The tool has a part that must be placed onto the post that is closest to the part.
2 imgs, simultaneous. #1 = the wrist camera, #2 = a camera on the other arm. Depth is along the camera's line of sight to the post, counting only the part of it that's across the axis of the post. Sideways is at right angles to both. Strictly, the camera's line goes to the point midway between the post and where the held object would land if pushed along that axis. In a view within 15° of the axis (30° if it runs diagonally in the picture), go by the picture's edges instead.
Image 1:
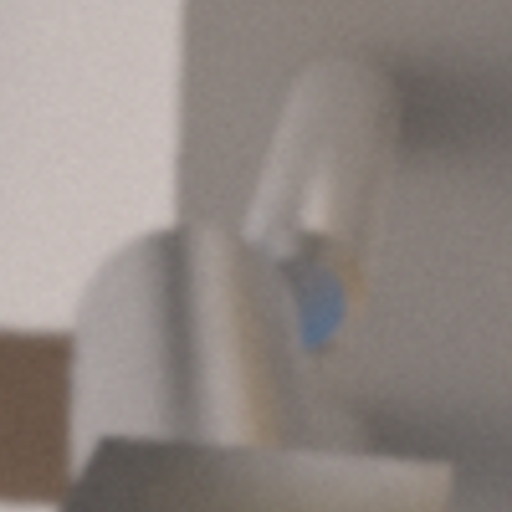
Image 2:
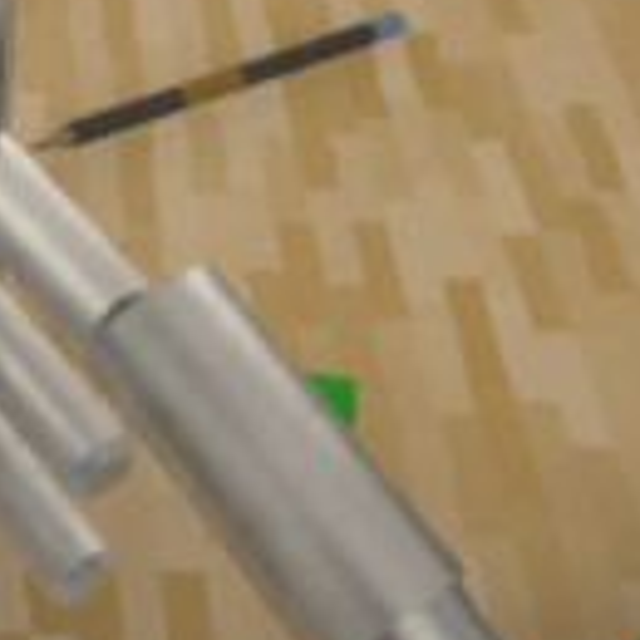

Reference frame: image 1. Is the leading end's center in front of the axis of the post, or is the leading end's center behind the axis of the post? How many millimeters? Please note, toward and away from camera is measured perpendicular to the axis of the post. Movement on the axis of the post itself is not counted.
3.5 mm behind
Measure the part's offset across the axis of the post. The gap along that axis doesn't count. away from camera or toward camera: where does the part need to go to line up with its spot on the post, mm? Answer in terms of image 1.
toward camera, 3.5 mm
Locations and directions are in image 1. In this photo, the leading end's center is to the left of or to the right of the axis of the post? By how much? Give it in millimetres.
8.9 mm left
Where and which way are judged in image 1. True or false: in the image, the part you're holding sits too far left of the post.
True
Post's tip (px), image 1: (295, 303)
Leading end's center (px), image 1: (185, 327)
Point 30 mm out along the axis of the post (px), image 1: (258, 456)
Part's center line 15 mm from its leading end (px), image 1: (191, 400)
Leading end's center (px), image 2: (149, 317)
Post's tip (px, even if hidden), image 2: (131, 337)
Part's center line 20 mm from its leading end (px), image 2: (253, 448)
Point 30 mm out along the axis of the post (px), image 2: (289, 510)
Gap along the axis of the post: 4.0 mm
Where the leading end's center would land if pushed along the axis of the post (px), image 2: (129, 296)
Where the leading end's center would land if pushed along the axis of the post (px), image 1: (191, 310)
